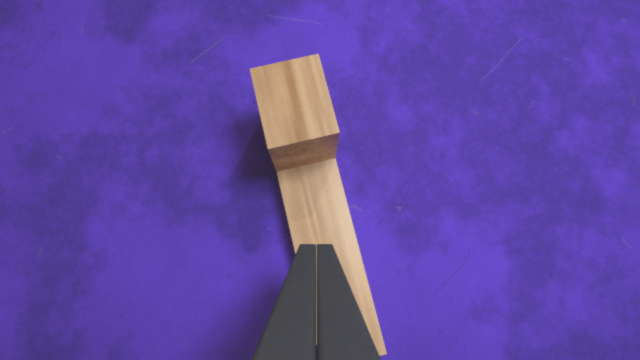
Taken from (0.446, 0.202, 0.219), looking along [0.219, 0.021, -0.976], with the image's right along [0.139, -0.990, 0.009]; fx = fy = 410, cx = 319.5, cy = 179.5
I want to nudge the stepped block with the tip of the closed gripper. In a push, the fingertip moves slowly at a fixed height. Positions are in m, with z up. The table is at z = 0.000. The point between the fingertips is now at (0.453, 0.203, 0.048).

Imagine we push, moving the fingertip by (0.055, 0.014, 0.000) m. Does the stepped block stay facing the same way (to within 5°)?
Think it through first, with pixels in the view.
The push goes from (316, 253) to (301, 123).
In the view, it goes mostly up.
The center of mass is at (308, 173). Projected to the push's height, it's at (307, 158).
The push's line passes through the center of mass.
Pushing up, through the center of mass, slides it with almost no turn.
Answer: Yes

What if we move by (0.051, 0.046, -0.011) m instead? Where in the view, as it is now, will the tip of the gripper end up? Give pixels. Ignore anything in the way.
(232, 131)

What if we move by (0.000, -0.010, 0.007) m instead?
(341, 256)

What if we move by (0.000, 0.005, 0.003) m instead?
(304, 251)
